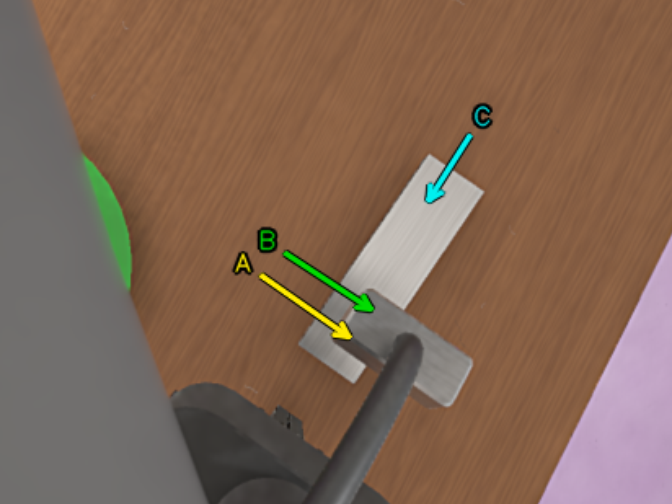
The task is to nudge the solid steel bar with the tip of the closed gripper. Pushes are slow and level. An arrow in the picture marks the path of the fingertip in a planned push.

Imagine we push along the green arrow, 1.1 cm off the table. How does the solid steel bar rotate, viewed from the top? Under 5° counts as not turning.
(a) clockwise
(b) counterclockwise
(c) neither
b
